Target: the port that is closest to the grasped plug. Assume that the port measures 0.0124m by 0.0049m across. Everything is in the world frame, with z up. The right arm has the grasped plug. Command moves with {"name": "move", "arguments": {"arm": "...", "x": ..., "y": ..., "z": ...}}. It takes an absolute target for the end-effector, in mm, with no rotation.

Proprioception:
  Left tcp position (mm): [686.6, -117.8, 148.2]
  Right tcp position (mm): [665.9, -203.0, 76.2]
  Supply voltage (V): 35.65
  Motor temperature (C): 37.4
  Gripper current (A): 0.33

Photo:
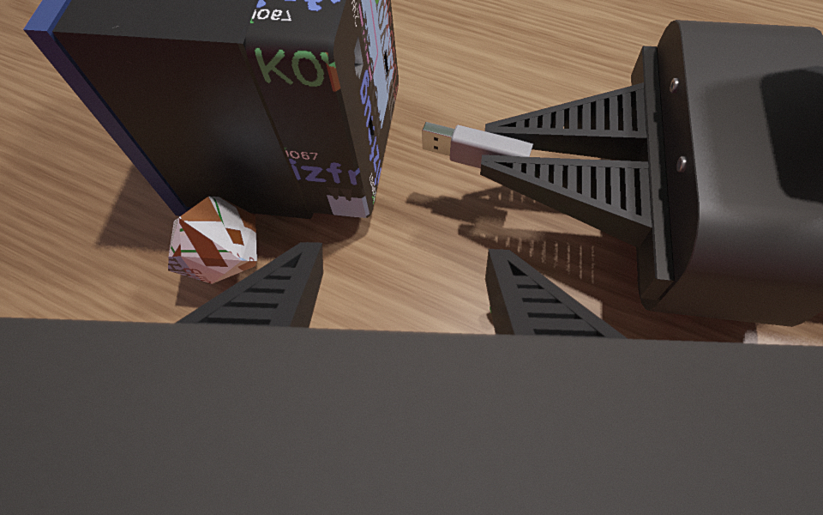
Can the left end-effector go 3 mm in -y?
{"name": "move", "arguments": {"arm": "left", "x": 686.6, "y": -120.8, "z": 148.2}}
